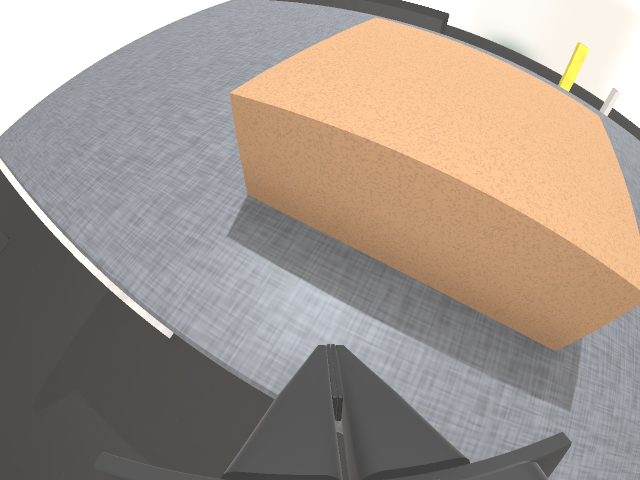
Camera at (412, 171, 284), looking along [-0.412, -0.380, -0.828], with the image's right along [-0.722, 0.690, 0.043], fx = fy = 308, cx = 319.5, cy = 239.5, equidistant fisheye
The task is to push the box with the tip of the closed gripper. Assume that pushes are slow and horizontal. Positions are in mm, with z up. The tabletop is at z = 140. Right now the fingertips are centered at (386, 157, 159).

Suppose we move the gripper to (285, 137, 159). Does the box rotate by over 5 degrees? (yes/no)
no

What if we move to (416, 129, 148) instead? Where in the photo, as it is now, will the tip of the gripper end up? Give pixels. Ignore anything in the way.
(234, 358)

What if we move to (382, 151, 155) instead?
(325, 341)
